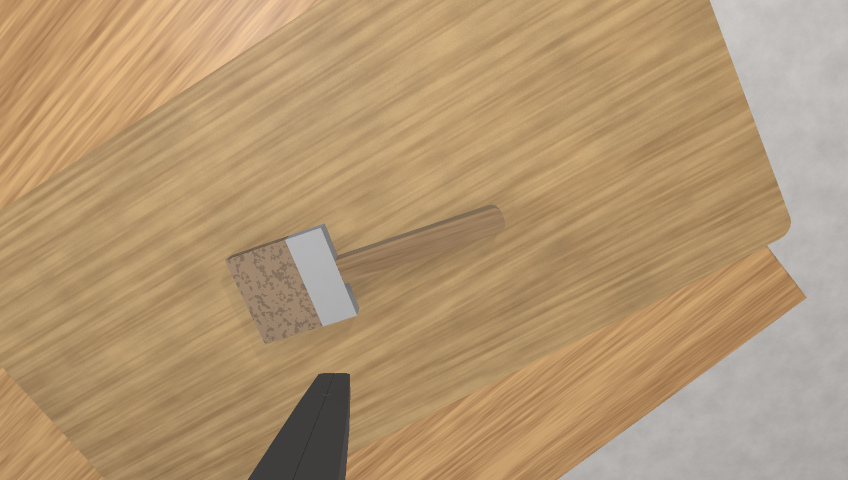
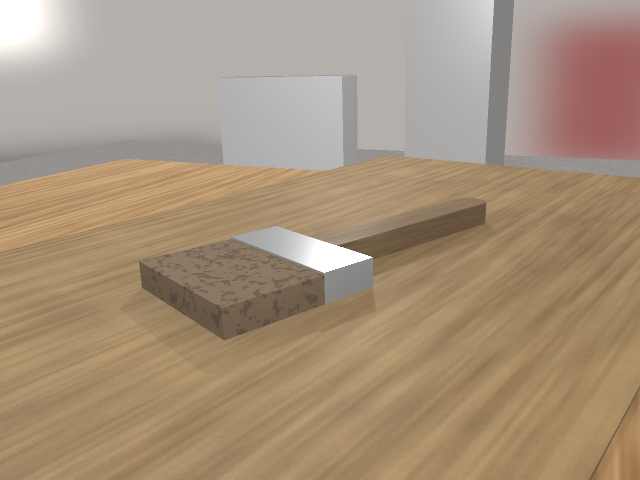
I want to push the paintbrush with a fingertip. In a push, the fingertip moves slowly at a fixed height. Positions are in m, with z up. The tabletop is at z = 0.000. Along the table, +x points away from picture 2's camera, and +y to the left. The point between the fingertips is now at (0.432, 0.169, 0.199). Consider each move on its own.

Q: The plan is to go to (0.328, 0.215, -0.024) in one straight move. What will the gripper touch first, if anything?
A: The paintbrush

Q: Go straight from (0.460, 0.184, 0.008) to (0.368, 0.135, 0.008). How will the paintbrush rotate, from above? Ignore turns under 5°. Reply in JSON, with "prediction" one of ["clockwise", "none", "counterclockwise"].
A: {"prediction": "clockwise"}

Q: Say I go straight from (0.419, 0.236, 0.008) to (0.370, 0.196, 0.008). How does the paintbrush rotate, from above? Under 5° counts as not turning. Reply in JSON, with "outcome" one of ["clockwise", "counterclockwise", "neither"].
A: {"outcome": "counterclockwise"}

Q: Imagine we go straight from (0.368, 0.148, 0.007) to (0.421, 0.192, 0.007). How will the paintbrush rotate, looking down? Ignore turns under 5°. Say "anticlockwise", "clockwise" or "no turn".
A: anticlockwise

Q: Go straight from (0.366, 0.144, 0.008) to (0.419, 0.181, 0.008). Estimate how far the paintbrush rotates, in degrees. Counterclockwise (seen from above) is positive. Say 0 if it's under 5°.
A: 23
